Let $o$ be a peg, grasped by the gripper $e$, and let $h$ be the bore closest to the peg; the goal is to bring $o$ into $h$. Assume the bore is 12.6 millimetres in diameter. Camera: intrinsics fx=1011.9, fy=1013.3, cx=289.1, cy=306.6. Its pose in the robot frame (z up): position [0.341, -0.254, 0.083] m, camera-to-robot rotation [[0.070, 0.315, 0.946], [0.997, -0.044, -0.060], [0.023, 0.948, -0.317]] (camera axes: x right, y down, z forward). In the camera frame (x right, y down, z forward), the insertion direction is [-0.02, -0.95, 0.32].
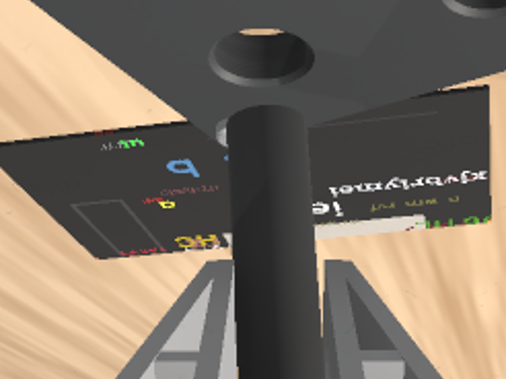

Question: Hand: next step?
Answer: Tilt the peg's back end 2.2 deg to the left, pivoting on its tip. Then guide it straight in.

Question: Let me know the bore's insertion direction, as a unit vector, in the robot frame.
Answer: [0.00, 0.00, -1.00]

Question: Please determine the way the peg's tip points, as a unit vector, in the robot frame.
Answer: [0.00, -0.04, -1.00]

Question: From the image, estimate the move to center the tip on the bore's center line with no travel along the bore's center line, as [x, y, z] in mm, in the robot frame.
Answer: [-0.7, -0.4, 0.0]
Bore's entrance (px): (261, 59)
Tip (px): (266, 125)
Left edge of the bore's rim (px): (214, 59)
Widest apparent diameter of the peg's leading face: 80 px
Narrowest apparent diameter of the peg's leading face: 39 px
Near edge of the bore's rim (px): (261, 32)
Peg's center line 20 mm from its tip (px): (274, 269)
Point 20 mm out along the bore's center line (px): (263, 197)
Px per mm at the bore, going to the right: 7.6
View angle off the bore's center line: 57.7 deg
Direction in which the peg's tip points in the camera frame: [-0.06, -0.95, 0.32]
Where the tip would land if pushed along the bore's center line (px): (265, 62)
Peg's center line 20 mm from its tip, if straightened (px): (268, 269)
